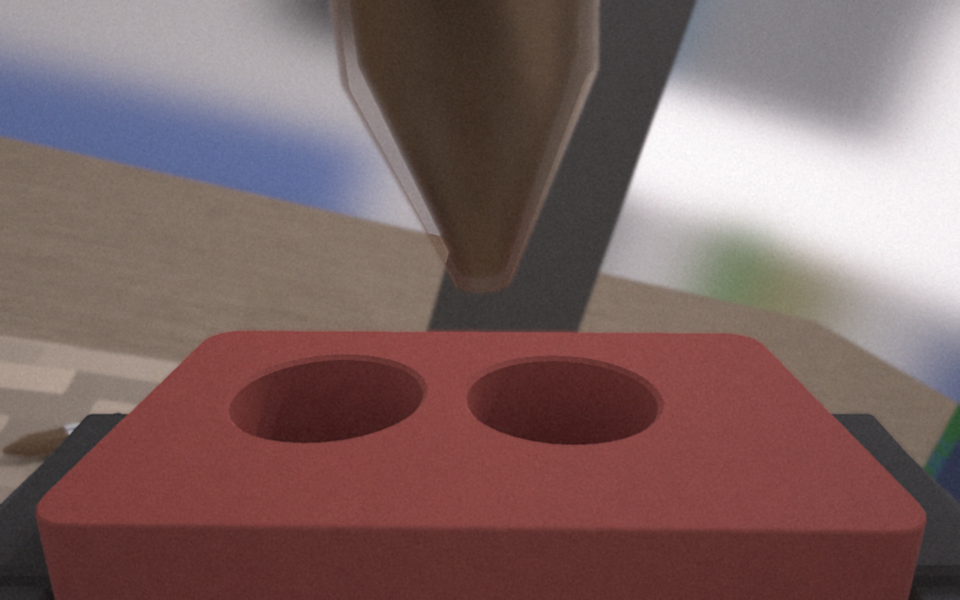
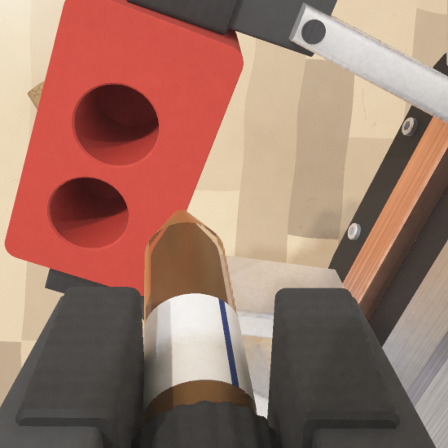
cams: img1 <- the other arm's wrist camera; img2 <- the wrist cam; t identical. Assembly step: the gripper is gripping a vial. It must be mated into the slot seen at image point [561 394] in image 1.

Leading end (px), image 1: [482, 281]
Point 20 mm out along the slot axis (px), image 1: [571, 153]
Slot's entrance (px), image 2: [116, 126]
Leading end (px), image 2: [181, 217]
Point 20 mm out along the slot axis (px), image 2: [97, 166]
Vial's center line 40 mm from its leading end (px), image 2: [199, 404]
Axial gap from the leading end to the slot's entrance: 14.7 mm
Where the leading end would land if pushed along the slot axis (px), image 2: [184, 183]
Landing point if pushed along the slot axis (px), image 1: [482, 504]
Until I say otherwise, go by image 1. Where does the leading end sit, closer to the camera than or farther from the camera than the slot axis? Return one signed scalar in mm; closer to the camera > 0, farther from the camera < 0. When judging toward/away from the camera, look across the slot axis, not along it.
16.2
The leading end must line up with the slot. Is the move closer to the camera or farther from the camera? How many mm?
Farther, 16.2 mm
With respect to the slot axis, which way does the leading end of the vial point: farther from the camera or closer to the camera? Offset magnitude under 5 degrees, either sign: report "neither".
Farther
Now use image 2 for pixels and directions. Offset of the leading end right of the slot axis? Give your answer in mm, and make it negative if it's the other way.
15.3
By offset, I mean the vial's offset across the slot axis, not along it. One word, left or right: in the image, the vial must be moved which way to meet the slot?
left
